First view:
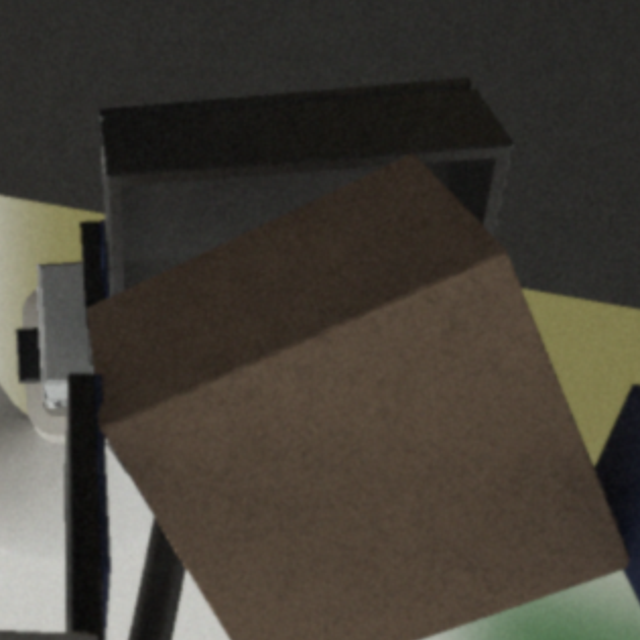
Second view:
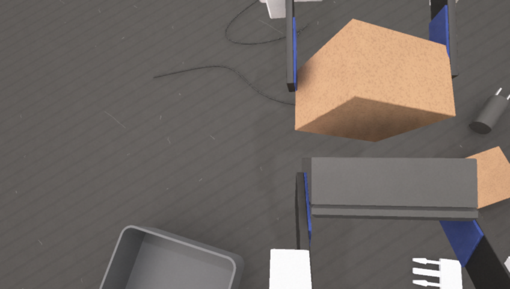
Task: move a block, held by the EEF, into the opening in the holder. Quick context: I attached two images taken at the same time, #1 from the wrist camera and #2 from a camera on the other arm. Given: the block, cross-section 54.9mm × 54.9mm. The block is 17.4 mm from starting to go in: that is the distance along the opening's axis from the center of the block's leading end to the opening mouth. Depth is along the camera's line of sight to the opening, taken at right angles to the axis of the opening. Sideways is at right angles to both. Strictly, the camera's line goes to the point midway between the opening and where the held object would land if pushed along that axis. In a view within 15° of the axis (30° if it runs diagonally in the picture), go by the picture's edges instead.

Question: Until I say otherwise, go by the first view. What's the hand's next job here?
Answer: Tilt the block's tail end 4.2° to the left and 10.7° away from the viewer, pivoting on its leading end. Twist it 23.8° clockwise, as seen from its tail end. Move the block 3 mm away from the viewer. Then slide it straight in.

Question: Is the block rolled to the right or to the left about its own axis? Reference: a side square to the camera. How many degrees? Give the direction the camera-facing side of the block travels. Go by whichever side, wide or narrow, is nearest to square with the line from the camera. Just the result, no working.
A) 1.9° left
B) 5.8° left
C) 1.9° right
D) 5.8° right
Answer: A

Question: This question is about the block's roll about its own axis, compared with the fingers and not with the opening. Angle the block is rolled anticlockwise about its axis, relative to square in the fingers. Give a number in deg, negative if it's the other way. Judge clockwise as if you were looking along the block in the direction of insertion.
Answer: 28.9
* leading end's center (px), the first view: (309, 366)
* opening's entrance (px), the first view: (293, 313)
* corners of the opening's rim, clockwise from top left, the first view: (120, 186), (496, 157), (442, 424), (130, 439)
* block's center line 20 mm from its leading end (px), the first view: (340, 432)
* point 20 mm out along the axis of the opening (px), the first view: (315, 389)
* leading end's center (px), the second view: (367, 124)
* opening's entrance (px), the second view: (370, 158)
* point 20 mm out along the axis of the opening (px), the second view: (370, 118)
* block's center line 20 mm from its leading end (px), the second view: (365, 87)
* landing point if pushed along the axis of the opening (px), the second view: (367, 158)
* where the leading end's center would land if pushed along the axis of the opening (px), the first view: (290, 301)

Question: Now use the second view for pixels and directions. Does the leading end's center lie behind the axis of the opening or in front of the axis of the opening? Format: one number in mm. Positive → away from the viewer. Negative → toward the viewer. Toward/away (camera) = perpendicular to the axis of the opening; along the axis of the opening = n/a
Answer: 3

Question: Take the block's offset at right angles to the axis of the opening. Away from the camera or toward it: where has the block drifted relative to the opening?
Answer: Away from it

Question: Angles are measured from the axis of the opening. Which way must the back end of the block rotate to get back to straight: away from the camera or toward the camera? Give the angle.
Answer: Toward the camera, 11.3°

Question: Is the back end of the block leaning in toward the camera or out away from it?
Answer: away

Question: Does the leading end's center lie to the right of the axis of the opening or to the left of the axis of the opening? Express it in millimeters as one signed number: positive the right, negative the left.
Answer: -1

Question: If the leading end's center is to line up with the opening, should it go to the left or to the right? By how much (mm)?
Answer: 1 mm right
